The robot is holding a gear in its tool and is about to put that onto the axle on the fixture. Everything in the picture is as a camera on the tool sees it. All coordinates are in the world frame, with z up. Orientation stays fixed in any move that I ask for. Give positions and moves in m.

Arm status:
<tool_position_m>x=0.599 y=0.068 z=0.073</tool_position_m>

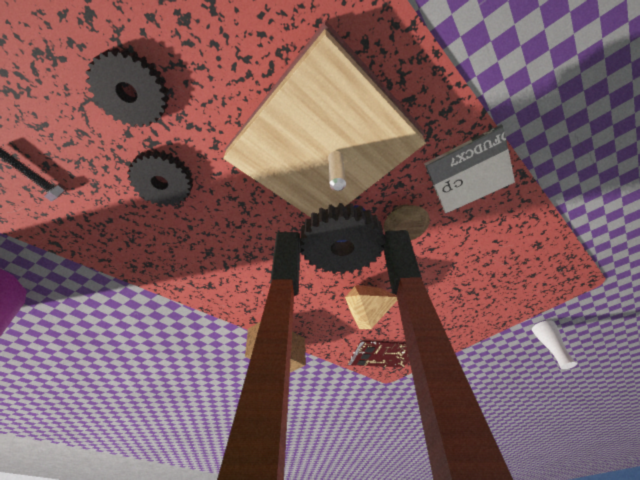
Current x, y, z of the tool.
x=0.599 y=0.068 z=0.073
